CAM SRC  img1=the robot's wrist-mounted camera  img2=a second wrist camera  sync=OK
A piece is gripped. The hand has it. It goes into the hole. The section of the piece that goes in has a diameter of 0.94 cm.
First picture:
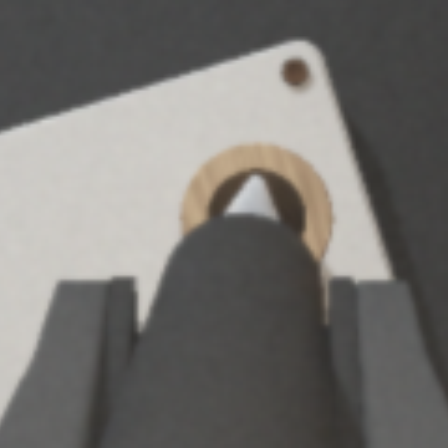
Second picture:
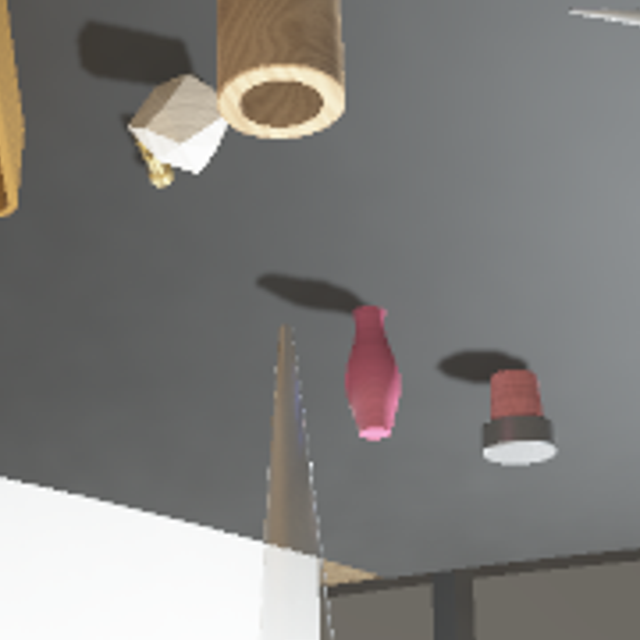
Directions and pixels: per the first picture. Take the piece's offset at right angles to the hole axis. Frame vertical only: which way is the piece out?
Toward the bottom

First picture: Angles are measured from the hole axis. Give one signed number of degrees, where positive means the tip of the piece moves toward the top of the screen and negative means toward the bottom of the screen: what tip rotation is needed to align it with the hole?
-17

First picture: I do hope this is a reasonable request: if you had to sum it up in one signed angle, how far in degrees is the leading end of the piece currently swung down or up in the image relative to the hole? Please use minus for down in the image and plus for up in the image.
+17°

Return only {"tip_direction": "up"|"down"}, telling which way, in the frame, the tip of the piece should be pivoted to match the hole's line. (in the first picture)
{"tip_direction": "down"}
